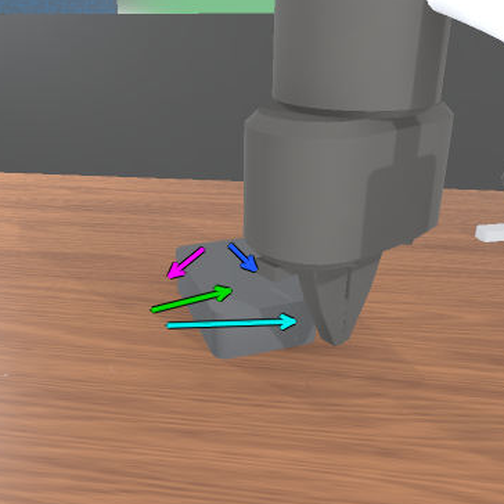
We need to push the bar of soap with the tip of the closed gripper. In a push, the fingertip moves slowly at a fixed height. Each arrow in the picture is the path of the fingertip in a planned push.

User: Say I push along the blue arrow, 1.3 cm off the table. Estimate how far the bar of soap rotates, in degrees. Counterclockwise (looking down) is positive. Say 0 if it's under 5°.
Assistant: -8
